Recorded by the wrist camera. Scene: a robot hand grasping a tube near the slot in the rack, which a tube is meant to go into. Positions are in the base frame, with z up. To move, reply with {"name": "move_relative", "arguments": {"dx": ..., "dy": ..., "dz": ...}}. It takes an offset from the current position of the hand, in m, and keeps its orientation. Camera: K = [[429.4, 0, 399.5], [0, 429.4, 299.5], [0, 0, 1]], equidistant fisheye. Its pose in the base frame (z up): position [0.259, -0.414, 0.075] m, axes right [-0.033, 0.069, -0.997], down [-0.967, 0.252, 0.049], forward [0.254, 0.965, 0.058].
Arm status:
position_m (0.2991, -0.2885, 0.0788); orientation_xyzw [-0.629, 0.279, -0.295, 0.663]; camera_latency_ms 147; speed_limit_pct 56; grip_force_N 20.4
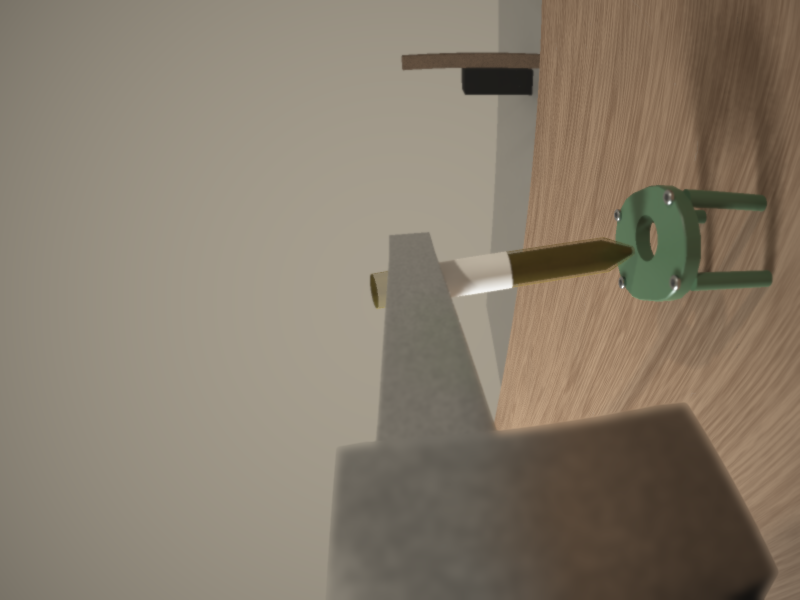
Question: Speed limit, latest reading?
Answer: 56%
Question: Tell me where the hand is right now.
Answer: (0.2991, -0.2885, 0.0788)
